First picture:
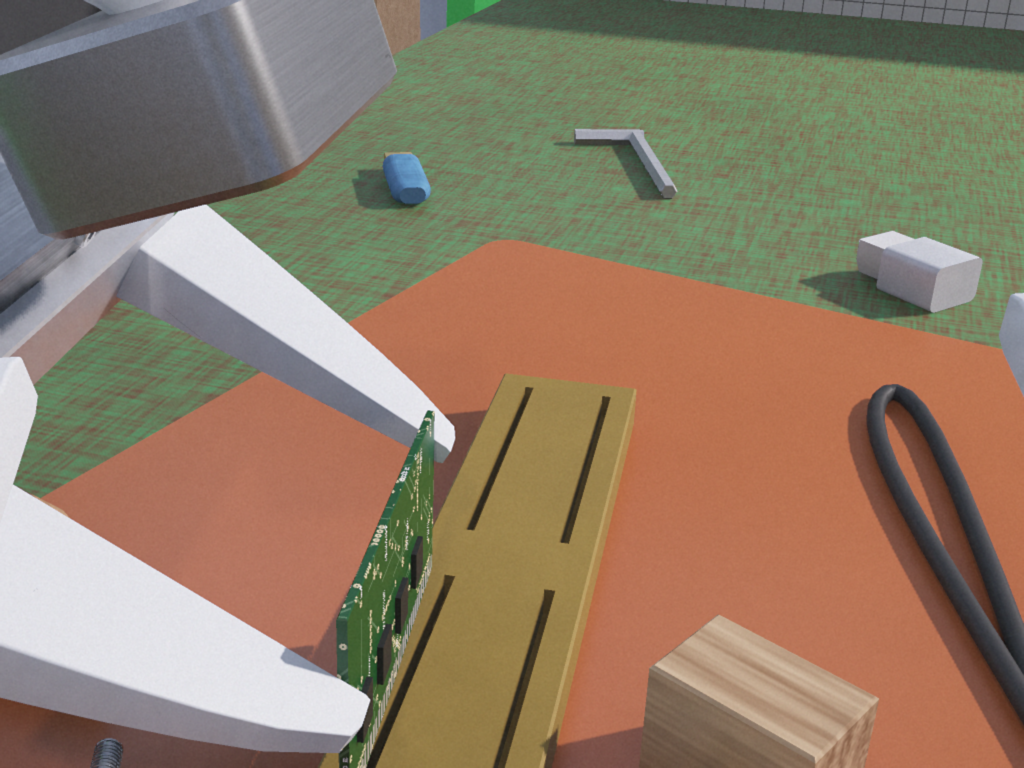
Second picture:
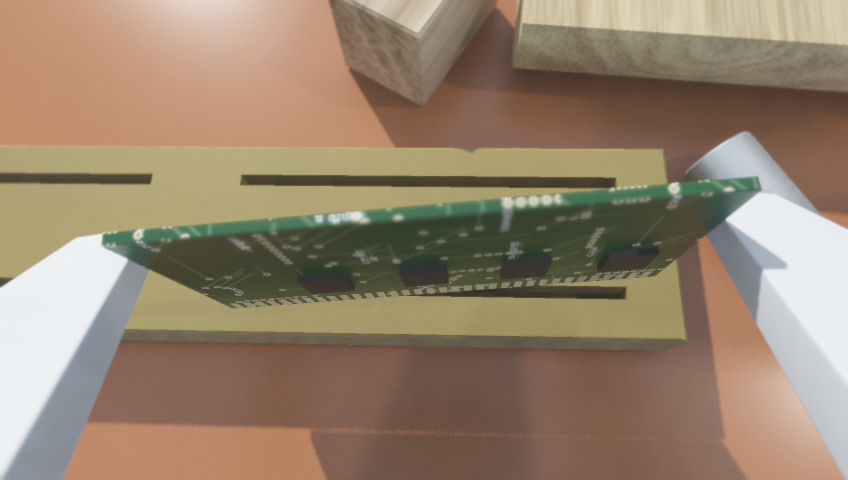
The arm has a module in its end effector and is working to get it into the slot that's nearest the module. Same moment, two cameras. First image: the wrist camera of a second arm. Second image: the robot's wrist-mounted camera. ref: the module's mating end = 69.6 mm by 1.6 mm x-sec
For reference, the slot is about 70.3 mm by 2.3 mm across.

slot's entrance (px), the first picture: [402, 688]
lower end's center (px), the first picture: [392, 673]
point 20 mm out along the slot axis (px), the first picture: [401, 597]
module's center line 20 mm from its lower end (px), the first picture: [393, 576]
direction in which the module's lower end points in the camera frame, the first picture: [-0.04, 0.91, 0.40]
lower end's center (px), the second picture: [438, 288]
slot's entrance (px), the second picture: [423, 289]
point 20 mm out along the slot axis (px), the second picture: [419, 257]
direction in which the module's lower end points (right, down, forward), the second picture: [0.09, 0.31, 0.95]
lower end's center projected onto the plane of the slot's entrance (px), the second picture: [438, 295]
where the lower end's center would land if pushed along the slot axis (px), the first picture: [393, 696]
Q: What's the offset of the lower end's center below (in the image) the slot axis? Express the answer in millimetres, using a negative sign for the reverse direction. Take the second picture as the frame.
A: +1.0
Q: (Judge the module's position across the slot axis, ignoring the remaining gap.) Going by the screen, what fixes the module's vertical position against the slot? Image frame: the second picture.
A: Bring it higher
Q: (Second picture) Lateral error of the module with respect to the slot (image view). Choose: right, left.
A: Right
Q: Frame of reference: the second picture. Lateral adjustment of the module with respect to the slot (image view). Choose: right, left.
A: Left
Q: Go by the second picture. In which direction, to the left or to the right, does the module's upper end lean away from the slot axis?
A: left
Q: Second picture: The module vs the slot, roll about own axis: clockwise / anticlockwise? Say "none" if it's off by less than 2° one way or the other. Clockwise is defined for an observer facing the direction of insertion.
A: anticlockwise
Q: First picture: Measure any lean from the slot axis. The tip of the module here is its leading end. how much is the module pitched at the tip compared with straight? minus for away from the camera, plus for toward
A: +3°
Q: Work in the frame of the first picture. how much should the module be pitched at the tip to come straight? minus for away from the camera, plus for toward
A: -3°
